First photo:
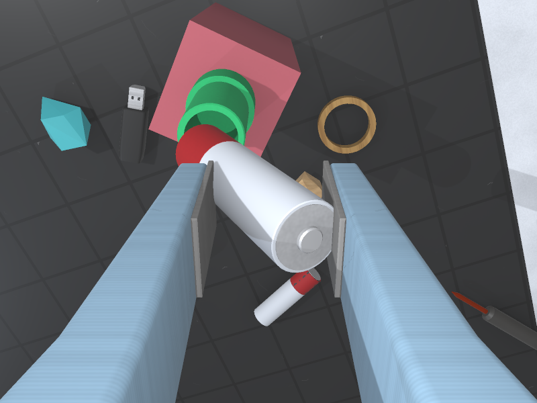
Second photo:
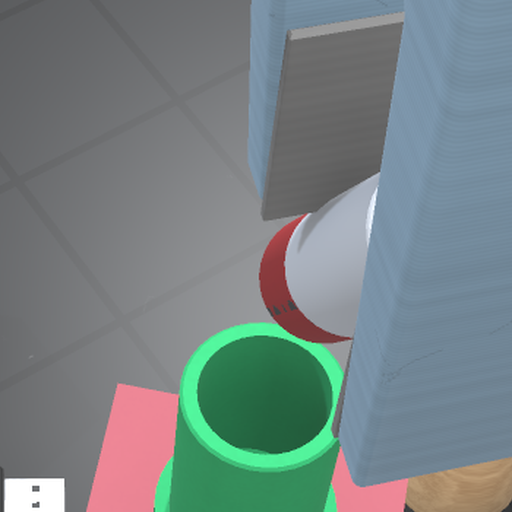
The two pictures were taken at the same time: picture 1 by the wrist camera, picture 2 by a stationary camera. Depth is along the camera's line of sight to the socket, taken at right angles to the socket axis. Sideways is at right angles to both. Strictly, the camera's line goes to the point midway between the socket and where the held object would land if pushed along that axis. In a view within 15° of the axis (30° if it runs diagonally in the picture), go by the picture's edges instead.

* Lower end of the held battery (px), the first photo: (202, 151)
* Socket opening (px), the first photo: (211, 137)
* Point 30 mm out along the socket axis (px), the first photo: (198, 173)
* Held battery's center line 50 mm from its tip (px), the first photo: (307, 238)
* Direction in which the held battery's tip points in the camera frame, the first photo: [-0.48, -0.38, 0.79]
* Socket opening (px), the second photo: (265, 393)
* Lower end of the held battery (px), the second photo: (322, 278)
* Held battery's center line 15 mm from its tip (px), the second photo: (354, 267)
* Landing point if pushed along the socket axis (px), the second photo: (299, 390)
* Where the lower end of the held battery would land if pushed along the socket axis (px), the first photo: (212, 123)

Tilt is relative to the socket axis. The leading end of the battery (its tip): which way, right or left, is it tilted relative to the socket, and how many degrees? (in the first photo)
Left, 27°

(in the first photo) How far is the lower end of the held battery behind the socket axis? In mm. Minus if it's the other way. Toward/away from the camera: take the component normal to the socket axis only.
-4.1

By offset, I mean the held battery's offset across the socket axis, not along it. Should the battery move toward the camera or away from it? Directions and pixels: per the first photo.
away
